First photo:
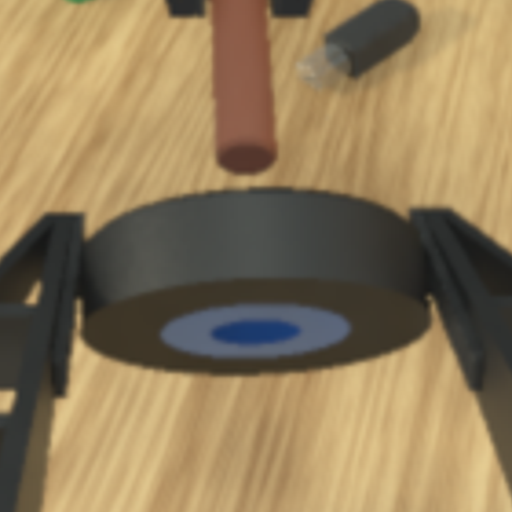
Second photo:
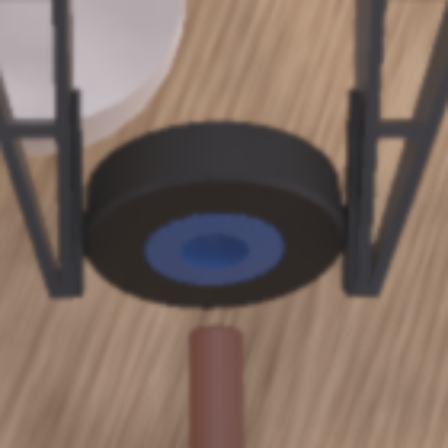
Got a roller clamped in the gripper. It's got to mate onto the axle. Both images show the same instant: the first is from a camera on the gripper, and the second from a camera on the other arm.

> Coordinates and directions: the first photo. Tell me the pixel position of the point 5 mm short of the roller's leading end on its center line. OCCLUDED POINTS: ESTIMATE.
[253, 290]
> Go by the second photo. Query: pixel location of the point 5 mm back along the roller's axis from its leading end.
[213, 224]
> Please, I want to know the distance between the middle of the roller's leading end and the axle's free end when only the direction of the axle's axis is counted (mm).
12.4 mm
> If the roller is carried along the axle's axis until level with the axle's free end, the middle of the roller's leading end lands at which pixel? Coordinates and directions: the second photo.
[215, 331]
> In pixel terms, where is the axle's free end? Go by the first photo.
[246, 160]
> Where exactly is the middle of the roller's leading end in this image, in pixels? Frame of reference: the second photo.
[214, 251]
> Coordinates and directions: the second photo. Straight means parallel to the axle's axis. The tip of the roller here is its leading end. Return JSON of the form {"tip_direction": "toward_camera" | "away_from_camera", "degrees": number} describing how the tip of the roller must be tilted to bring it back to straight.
{"tip_direction": "away_from_camera", "degrees": 12.9}
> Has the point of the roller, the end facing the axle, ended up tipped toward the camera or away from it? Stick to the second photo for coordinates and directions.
Toward the camera
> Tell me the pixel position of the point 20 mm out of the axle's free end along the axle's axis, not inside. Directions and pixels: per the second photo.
[214, 204]
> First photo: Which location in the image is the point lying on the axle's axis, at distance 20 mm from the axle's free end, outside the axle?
[253, 306]
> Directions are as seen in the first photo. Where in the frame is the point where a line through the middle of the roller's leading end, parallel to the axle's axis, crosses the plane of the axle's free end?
[246, 161]
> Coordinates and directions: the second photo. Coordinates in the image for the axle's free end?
[215, 330]
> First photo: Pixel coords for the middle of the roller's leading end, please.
[251, 248]
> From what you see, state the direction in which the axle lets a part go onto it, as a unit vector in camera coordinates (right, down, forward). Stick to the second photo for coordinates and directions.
[-0.01, 0.95, -0.32]
